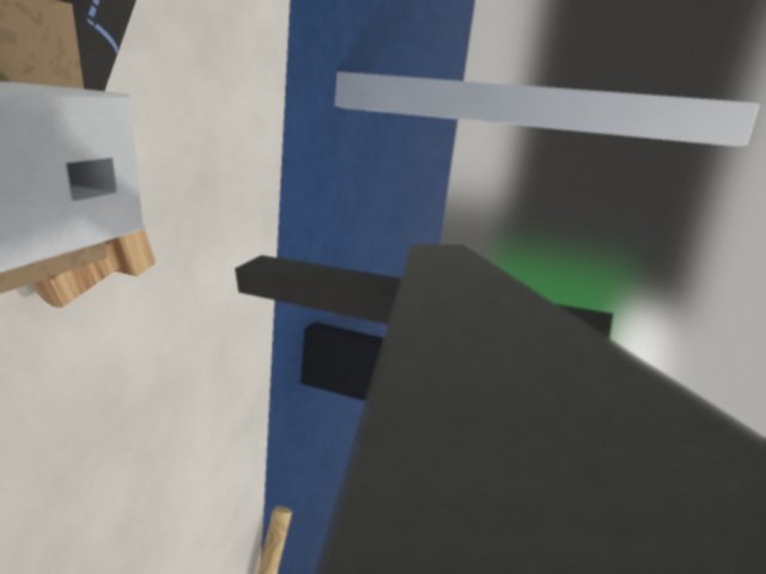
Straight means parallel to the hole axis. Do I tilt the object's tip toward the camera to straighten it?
Yes.
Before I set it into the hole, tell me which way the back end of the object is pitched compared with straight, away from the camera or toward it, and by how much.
Toward the camera by 8.0°
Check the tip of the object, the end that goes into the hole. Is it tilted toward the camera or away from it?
Away from it
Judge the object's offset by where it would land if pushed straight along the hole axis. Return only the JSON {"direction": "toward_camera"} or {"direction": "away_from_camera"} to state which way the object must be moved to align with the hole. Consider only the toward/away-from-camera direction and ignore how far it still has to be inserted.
{"direction": "toward_camera"}
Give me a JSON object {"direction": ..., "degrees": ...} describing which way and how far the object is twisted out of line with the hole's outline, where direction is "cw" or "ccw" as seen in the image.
{"direction": "ccw", "degrees": 4.1}
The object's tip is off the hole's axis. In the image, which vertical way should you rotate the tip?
Up
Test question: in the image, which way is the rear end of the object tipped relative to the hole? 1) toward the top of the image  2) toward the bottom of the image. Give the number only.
1
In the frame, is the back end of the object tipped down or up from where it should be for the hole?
up
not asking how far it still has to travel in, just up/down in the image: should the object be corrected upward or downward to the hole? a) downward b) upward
b
